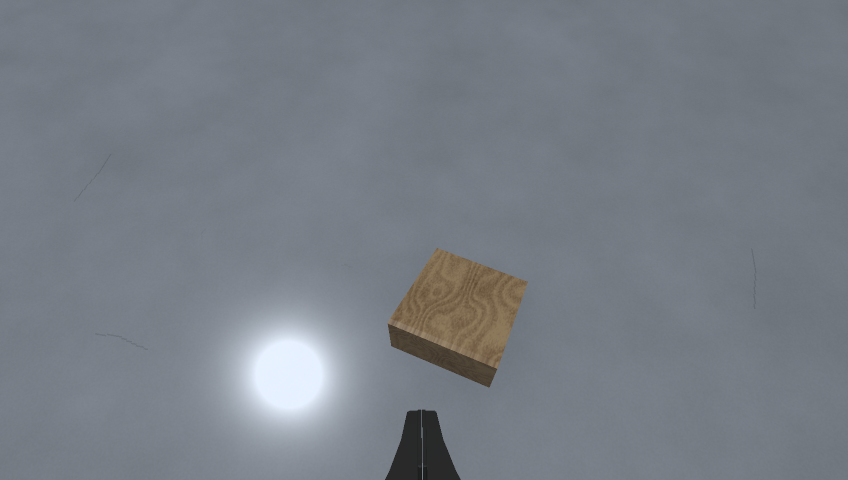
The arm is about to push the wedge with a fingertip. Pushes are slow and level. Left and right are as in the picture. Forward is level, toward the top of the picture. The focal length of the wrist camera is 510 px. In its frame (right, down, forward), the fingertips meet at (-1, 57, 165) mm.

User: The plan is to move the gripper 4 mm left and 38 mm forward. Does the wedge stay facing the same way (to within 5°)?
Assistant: No.

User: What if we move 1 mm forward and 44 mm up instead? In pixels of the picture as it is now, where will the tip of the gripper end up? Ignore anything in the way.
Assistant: (421, 374)

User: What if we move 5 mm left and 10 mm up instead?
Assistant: (404, 409)
